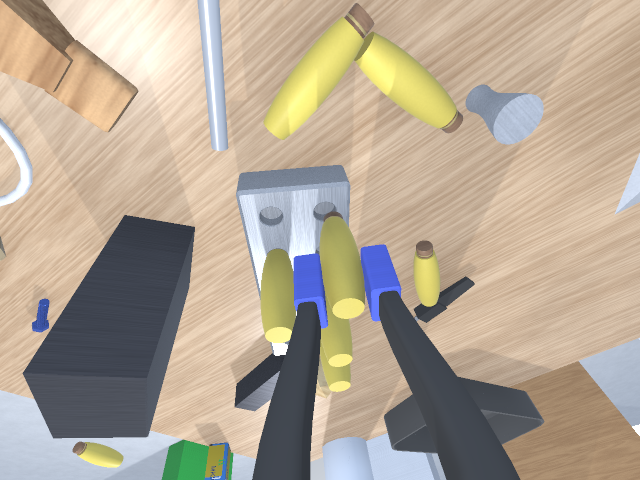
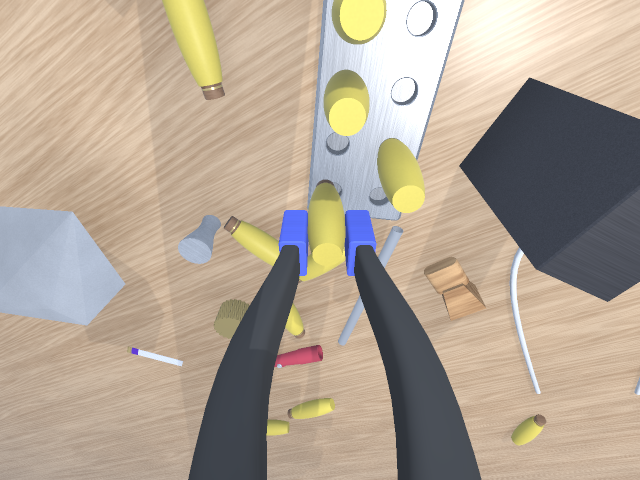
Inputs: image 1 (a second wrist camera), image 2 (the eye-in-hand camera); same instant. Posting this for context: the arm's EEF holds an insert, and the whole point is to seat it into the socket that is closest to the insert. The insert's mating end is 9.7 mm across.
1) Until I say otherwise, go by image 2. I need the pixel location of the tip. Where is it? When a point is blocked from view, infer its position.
(325, 187)
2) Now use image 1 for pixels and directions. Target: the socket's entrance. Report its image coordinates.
(325, 212)
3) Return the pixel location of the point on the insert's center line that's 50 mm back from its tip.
(346, 299)
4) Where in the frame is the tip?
(333, 219)
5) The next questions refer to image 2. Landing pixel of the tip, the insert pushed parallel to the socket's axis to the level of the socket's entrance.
(325, 185)
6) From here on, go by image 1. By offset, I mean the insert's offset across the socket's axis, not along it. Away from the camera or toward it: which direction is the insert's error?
Away from the camera.
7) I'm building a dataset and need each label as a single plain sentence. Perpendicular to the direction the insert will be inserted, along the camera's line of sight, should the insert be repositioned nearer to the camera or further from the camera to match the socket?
It should be repositioned nearer to the camera.
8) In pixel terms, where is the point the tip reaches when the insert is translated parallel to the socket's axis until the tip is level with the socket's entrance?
(332, 216)
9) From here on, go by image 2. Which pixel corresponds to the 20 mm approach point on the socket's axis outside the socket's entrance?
(330, 211)
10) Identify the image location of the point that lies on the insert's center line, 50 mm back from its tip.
(326, 247)
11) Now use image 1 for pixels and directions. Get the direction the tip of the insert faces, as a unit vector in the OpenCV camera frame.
[-0.07, -0.63, 0.77]
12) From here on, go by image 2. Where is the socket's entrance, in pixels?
(331, 191)
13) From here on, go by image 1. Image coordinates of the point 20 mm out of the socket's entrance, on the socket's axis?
(331, 237)
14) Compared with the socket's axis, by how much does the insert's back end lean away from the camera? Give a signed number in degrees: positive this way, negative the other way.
-1
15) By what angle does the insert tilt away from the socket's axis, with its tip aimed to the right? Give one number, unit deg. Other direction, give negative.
3
